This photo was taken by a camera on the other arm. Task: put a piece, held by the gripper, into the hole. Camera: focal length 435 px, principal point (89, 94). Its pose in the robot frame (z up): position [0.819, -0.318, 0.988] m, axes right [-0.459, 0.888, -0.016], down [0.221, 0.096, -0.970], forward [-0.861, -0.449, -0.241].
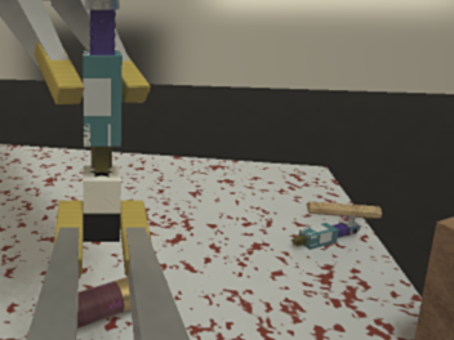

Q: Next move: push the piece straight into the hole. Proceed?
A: Yes. It's lined up and straight, so slide it straight in.
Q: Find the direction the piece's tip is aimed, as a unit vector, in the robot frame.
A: [0.01, -0.01, -1.00]
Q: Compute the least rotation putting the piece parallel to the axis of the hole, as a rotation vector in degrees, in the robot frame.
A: [0, 0, 0]
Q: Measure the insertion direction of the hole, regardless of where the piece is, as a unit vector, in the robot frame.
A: [0.01, -0.02, -1.00]
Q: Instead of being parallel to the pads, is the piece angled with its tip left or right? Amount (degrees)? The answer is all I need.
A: right, 5°
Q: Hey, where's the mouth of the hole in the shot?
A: (101, 172)
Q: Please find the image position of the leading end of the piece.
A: (101, 169)
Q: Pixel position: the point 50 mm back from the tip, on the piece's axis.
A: (102, 29)
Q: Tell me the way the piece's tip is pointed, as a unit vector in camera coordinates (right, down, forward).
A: [0.00, 0.97, 0.24]
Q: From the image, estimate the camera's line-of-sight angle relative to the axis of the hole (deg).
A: 66°
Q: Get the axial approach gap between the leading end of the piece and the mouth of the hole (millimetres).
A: 1.5 mm
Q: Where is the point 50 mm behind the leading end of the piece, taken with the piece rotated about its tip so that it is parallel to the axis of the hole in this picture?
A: (102, 29)
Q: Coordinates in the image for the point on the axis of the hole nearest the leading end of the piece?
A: (101, 169)
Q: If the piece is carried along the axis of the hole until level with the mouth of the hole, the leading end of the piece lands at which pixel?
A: (101, 172)
